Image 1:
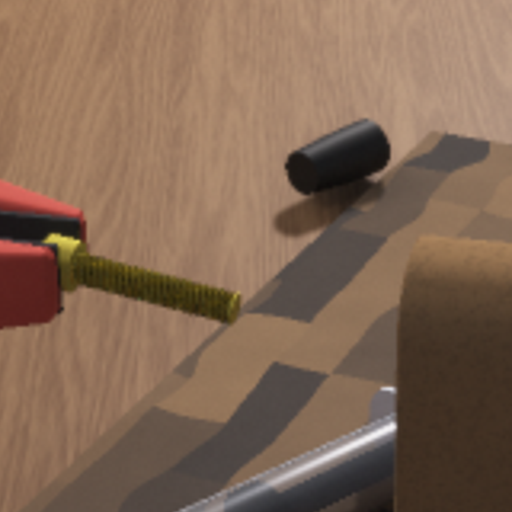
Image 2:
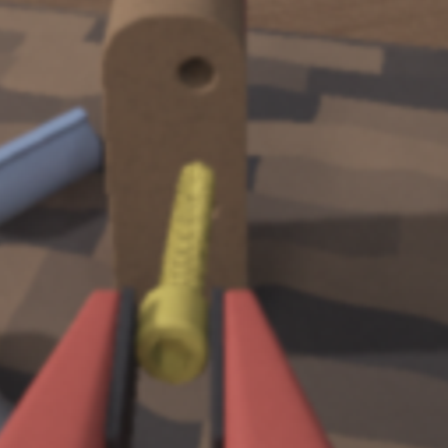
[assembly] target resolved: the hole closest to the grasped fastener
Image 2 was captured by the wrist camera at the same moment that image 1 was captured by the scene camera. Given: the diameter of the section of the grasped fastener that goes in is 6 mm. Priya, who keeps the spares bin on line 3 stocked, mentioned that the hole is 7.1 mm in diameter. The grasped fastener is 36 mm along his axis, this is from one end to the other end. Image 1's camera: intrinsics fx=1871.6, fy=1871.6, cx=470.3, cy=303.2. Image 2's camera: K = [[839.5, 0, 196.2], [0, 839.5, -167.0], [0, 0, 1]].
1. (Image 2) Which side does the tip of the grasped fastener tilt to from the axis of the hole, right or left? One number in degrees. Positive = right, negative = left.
4

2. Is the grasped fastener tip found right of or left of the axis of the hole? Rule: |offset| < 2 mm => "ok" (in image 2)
ok

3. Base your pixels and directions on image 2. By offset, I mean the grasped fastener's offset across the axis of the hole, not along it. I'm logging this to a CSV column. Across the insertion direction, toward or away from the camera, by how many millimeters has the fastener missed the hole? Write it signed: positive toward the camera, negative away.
1.2

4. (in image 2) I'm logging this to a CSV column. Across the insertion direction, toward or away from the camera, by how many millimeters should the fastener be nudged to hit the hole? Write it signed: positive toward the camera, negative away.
-1.2

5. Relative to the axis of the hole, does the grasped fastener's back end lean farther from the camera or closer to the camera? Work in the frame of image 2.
Closer

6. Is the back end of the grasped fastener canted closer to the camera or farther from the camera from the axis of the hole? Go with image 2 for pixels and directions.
Closer
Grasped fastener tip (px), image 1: x=236, y=309
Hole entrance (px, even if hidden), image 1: x=407, y=329
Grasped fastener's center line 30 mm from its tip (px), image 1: x=74, y=266
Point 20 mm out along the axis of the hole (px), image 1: x=294, y=318
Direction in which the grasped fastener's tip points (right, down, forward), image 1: [0.96, 0.25, -0.12]
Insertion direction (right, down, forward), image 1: [0.99, 0.10, -0.13]
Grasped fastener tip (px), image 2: x=198, y=179
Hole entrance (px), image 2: x=196, y=75
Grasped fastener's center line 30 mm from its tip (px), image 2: x=176, y=319
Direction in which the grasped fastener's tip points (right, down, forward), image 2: [0.09, -0.19, 0.98]
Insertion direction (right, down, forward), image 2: [0.03, -0.32, 0.95]
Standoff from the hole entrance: 30.0 mm
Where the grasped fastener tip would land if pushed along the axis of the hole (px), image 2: x=201, y=70
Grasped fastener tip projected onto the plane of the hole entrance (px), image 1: x=405, y=326
